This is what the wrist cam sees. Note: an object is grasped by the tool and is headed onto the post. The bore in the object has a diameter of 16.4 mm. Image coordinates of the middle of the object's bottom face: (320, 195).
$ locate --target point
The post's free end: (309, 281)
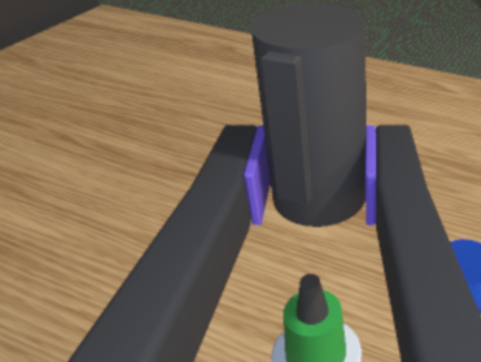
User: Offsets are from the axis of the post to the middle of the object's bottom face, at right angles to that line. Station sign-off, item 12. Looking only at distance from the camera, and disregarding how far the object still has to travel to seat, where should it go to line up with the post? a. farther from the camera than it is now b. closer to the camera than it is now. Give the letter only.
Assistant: b
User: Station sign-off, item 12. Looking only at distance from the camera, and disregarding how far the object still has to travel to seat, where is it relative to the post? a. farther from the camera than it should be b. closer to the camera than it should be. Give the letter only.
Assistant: a
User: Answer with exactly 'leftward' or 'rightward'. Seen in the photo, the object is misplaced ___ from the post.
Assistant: rightward
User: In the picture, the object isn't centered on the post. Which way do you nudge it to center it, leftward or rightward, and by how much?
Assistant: Leftward, 3.7 mm
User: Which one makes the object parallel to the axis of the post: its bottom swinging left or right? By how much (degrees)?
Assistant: 0°
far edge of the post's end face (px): (309, 273)
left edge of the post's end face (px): (299, 282)
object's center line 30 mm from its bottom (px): (311, 70)
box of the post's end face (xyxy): [299, 273, 320, 289]
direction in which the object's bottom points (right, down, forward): [0.00, 0.82, 0.57]
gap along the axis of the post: 22.6 mm
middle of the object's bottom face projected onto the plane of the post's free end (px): (324, 269)
